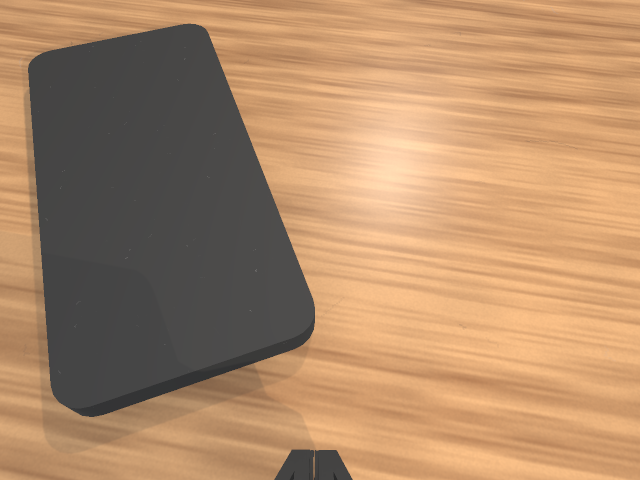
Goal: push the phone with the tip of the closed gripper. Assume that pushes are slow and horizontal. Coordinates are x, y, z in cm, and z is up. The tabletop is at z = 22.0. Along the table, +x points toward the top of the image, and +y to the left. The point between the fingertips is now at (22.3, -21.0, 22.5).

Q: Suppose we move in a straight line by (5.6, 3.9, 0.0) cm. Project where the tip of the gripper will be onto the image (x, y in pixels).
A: (183, 267)

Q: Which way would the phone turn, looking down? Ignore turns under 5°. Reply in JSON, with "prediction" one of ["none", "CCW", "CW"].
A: {"prediction": "none"}

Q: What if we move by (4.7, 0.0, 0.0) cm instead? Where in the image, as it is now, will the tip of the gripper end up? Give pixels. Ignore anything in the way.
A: (315, 293)
